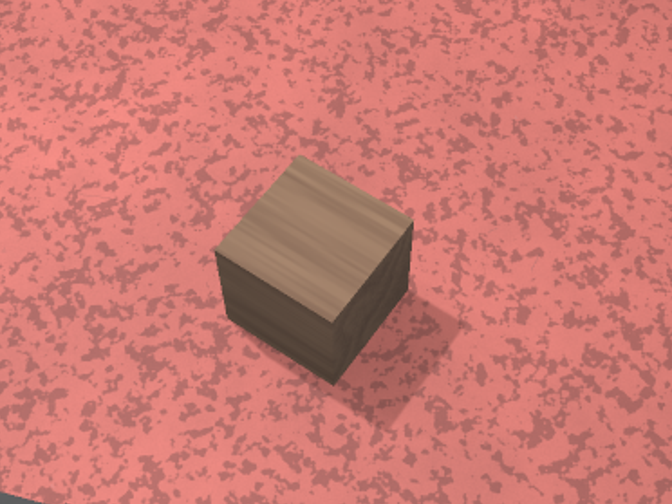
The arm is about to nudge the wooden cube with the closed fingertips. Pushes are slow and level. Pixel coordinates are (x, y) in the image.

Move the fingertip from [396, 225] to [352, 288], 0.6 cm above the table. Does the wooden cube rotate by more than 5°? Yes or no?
Yes

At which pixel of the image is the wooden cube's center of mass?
[316, 271]

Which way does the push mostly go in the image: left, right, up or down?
down
